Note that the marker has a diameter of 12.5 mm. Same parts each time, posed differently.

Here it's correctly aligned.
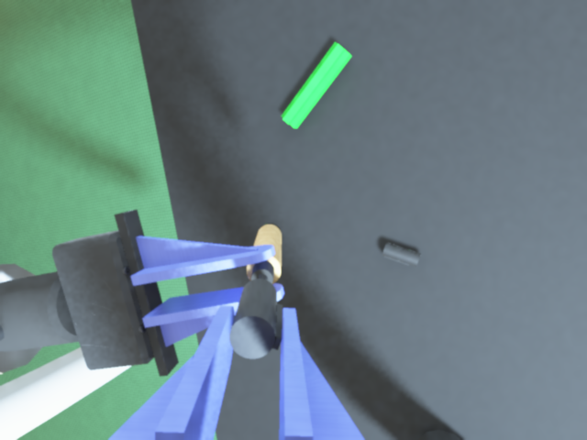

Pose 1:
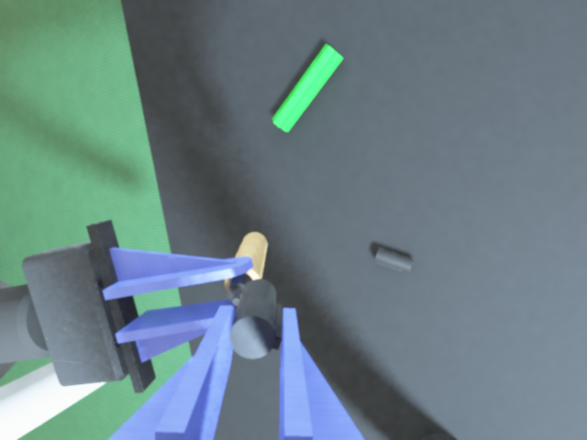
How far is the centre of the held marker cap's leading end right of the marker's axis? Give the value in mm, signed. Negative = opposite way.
9
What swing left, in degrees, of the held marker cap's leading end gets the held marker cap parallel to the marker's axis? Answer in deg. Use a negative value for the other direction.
-1
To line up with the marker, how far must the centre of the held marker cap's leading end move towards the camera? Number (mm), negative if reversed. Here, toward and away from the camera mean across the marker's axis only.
-7
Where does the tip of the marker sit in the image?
(236, 302)
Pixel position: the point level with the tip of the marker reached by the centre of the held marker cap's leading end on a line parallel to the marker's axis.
(259, 292)
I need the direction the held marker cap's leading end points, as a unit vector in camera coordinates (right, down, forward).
[-0.03, -0.17, 0.98]
